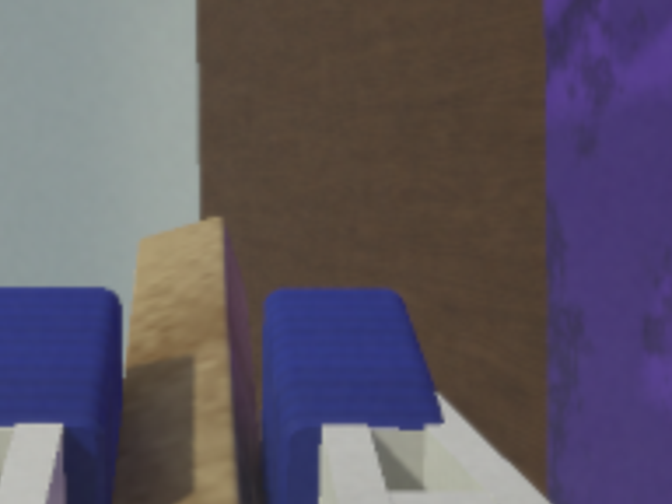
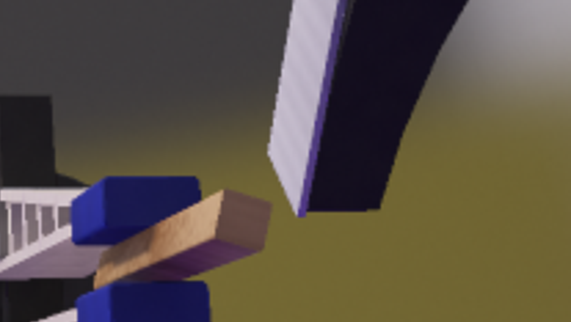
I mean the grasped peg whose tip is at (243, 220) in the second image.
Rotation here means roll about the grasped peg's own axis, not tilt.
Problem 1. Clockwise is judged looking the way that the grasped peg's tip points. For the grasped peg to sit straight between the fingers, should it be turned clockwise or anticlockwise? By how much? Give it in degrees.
17 degrees clockwise
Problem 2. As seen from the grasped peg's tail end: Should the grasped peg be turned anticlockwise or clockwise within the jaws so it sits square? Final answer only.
clockwise
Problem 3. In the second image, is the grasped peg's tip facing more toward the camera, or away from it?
toward
